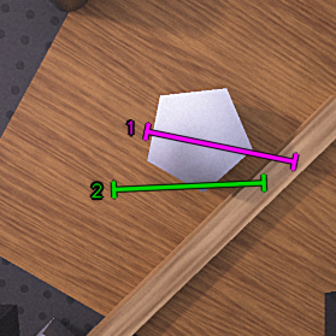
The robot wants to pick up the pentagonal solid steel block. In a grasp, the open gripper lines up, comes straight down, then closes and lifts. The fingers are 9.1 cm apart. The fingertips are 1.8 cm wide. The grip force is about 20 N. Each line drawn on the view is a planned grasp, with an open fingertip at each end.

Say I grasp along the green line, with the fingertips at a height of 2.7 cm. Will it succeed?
No.
